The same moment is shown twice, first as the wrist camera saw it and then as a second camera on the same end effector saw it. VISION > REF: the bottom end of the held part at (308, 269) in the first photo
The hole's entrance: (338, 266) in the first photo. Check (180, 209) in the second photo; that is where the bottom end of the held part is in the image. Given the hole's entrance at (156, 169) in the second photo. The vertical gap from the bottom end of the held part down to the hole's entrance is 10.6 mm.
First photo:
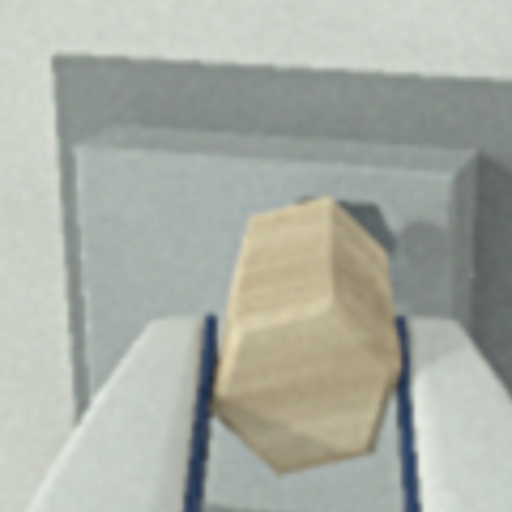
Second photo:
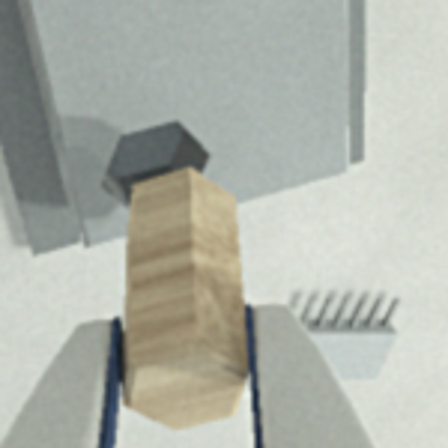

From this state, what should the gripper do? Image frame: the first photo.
Tilt the held part's rear end 17 deg left, pivoting on its tip. Twist it 14 deg clockwise, as seen from its rear end. Shift the held part 1.3 mm right and 2.6 mm down in the image. Then slide it straight in.
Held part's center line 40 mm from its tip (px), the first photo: (305, 372)
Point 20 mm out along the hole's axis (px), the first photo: (297, 309)
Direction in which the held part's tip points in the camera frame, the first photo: [-0.02, -0.36, 0.93]
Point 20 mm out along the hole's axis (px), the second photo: (187, 230)
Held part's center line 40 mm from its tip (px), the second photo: (184, 365)
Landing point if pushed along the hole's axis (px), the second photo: (164, 178)
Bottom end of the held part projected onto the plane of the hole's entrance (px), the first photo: (329, 248)
